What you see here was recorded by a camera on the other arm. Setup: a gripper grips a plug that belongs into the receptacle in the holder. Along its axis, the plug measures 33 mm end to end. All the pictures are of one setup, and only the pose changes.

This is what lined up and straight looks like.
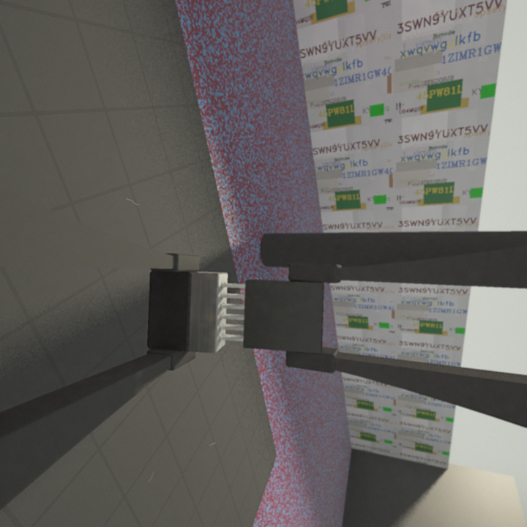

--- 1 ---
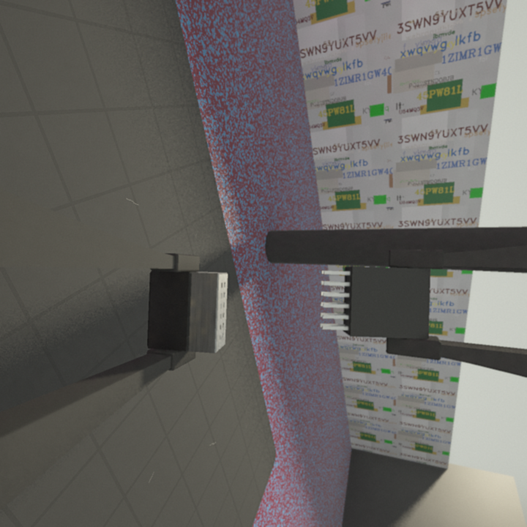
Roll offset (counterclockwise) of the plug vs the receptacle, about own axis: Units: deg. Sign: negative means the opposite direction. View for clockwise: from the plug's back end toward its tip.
0

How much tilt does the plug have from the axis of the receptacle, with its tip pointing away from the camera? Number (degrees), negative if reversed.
-9

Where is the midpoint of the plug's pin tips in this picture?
(322, 299)

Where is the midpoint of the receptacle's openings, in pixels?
(222, 310)

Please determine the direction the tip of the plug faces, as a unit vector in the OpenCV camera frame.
[-1.00, -0.03, -0.02]
